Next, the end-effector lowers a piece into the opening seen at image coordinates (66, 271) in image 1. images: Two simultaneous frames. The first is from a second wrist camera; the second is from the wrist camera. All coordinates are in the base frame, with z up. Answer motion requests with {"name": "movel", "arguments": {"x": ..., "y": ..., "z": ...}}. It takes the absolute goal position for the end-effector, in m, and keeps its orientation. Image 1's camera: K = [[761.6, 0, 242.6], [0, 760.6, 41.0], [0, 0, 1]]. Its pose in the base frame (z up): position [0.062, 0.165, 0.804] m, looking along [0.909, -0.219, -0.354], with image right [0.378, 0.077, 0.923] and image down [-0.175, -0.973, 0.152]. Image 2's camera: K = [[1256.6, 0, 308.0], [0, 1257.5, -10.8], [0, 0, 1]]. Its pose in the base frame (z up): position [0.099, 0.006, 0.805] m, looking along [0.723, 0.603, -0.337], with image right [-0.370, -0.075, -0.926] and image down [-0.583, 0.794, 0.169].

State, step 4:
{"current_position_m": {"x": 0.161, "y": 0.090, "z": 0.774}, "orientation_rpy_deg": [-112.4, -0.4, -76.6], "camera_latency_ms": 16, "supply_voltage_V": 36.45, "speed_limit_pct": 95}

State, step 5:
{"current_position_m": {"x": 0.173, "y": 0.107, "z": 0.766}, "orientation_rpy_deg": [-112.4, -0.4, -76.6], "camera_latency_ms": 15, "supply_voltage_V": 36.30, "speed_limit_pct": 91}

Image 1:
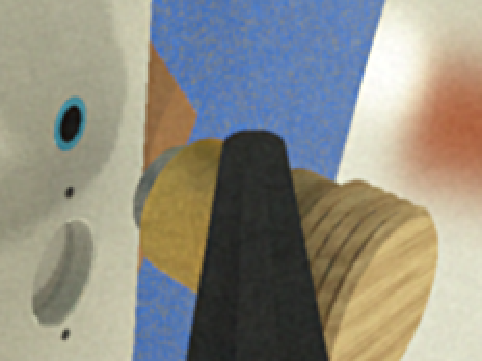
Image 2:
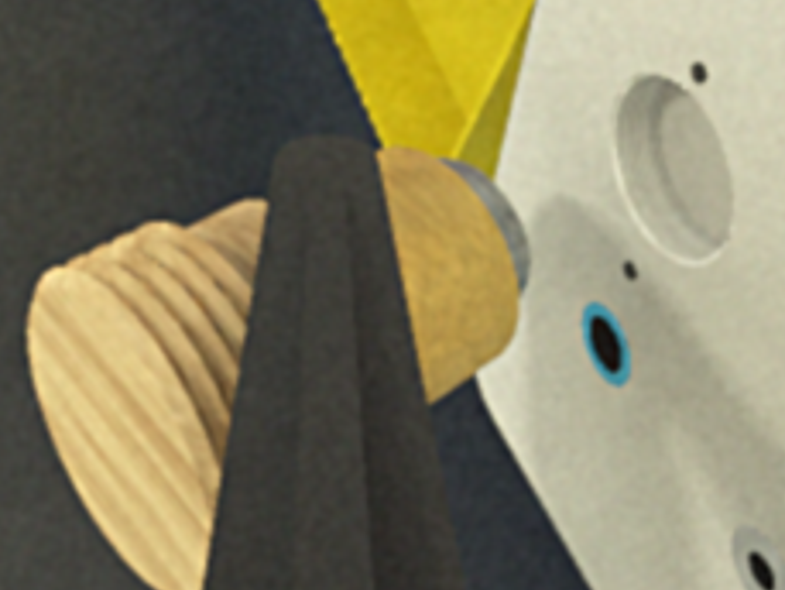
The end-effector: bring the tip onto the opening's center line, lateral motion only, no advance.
{"name": "movel", "arguments": {"x": 0.163, "y": 0.092, "z": 0.766}}
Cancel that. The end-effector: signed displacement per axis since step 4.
{"x": 0.012, "y": 0.017, "z": -0.008}
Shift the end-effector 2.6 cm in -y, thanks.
{"name": "movel", "arguments": {"x": 0.173, "y": 0.081, "z": 0.766}}
